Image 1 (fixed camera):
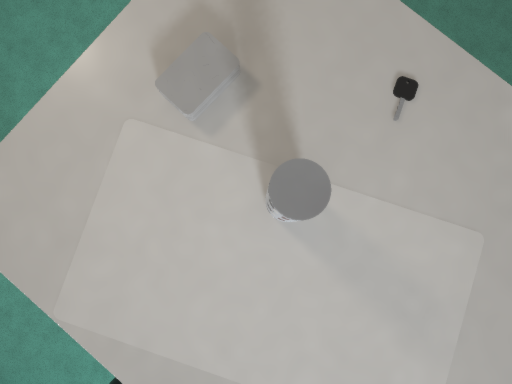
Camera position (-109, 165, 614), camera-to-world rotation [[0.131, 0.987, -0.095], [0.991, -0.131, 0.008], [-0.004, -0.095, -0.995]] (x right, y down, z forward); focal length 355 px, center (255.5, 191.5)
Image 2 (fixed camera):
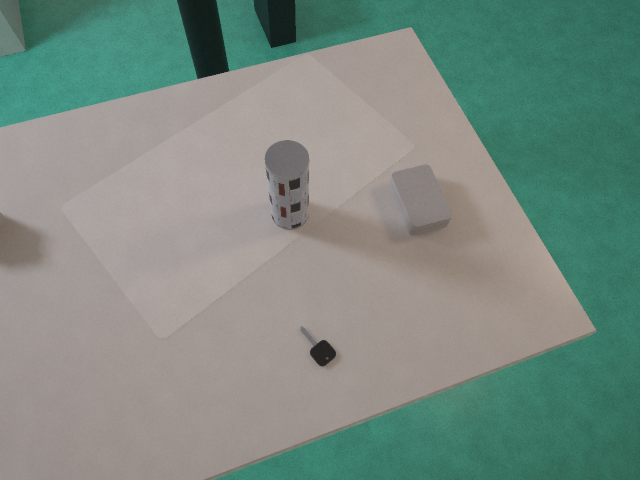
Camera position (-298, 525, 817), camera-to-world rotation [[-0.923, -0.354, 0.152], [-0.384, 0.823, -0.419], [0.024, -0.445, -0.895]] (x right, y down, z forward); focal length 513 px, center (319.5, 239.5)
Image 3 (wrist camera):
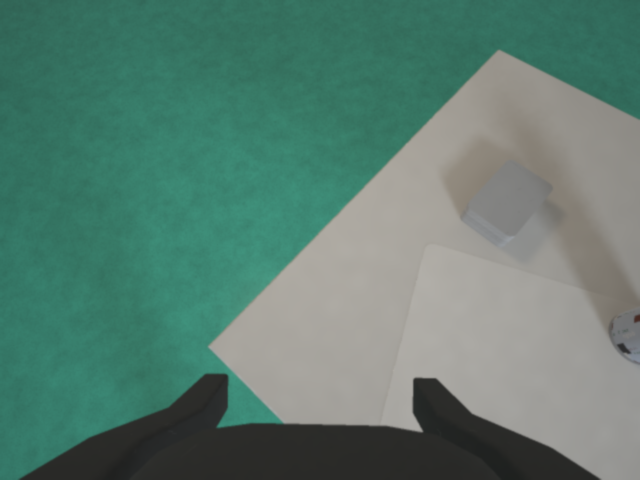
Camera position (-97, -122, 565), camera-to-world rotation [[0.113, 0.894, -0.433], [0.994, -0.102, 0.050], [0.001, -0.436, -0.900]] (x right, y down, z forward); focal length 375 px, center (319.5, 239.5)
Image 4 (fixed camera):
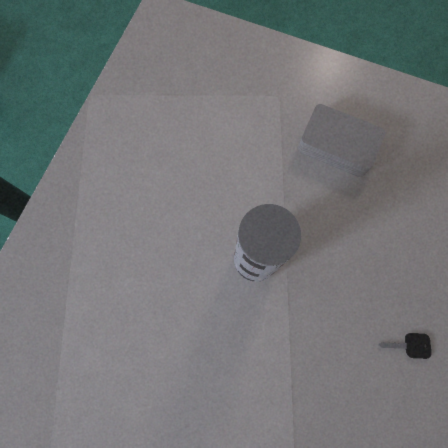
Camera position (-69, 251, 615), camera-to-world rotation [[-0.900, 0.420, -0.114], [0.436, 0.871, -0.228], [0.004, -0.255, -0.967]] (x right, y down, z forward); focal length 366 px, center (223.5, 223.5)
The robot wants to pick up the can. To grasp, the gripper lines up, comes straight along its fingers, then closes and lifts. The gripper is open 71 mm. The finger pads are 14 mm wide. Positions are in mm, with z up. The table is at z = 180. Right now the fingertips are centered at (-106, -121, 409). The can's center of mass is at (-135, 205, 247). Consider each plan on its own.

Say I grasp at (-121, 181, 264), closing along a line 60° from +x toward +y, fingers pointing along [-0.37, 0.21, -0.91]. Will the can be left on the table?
Yes

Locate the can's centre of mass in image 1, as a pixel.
(292, 195)

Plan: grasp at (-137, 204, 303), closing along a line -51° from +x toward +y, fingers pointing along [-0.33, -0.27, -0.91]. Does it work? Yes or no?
Yes

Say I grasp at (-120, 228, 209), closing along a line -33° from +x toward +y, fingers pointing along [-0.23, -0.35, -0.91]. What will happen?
A finger catches its edge, and pushes it aside.

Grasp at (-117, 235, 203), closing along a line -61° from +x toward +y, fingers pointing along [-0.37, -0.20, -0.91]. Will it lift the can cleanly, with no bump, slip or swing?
No.

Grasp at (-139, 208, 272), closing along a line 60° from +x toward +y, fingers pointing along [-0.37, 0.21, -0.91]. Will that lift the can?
Yes
